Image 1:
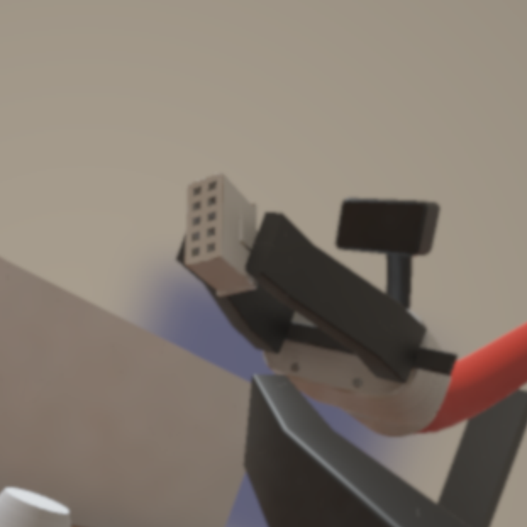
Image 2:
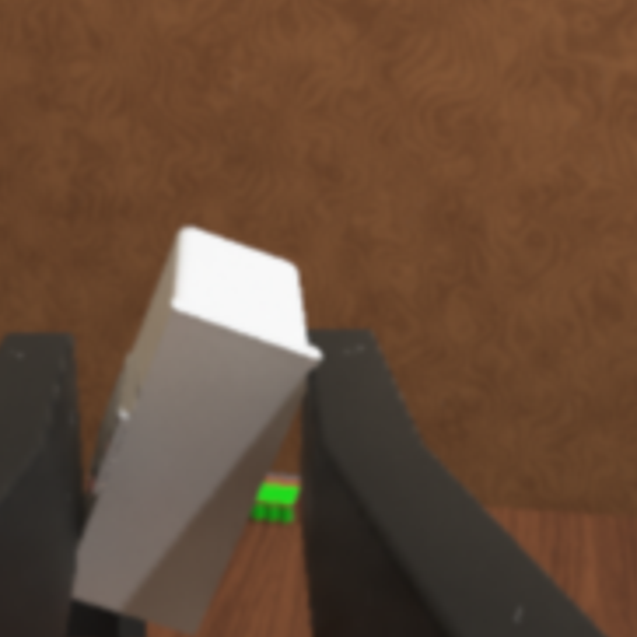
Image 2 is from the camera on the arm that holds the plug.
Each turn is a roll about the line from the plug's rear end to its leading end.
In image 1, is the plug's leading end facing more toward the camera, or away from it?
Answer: Toward
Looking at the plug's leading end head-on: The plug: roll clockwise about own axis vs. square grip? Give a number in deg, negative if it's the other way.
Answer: -22
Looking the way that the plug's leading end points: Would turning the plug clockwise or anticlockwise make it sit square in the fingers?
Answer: Anticlockwise
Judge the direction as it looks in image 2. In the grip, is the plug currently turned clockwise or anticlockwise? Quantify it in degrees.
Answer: 22° clockwise
